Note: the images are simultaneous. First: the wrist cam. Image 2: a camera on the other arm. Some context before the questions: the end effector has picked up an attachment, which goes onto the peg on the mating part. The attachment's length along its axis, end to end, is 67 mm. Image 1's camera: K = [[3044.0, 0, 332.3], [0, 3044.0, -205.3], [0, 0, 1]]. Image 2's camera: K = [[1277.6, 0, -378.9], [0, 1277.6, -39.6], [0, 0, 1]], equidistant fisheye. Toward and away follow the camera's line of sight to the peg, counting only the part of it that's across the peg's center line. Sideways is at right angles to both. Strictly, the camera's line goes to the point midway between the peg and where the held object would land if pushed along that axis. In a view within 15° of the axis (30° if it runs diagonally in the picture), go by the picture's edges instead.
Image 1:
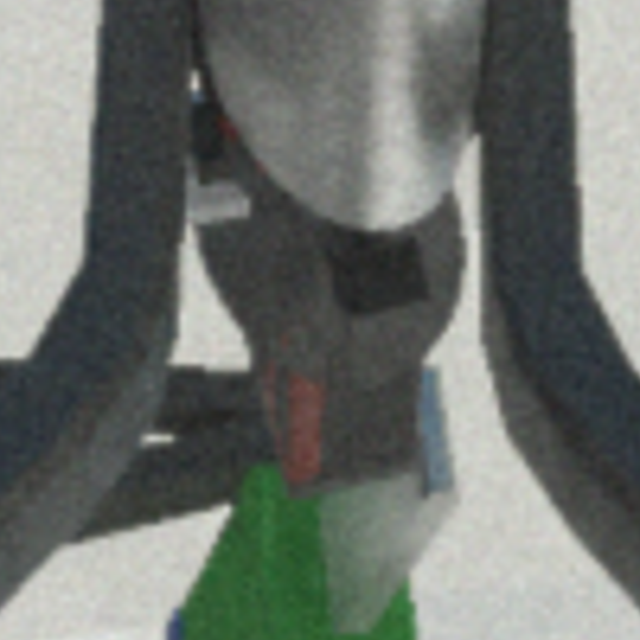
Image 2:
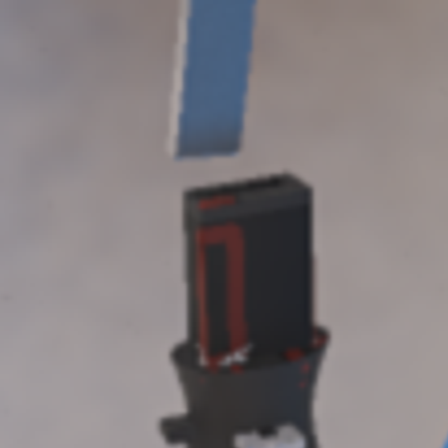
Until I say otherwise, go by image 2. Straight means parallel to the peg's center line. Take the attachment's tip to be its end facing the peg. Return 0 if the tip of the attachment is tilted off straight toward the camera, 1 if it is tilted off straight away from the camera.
1
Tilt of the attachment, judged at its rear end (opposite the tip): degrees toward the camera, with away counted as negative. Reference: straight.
5°
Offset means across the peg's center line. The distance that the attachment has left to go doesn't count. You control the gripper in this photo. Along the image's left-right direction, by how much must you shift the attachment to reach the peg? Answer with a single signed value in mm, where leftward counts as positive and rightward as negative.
+5 mm
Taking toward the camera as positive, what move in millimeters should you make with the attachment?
-4 mm
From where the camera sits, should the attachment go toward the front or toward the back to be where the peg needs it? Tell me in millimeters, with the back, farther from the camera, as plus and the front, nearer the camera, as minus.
+4 mm
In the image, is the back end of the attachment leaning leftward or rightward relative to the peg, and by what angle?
Rightward, 10°
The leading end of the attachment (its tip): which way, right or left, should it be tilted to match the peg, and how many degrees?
Right, 10°
